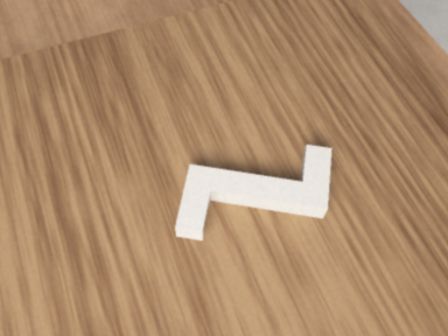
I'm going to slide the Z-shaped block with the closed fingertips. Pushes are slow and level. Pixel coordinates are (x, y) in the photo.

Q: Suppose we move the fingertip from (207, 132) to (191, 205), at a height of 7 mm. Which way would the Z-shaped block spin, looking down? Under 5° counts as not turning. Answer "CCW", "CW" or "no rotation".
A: CCW
